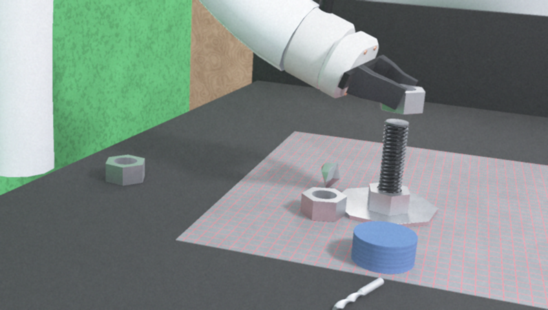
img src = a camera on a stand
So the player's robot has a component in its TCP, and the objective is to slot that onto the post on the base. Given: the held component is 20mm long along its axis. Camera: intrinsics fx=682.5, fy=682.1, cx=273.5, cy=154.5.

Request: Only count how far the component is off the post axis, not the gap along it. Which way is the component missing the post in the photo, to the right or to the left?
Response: It's missing it to the right.
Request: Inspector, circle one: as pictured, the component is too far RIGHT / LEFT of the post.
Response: Right
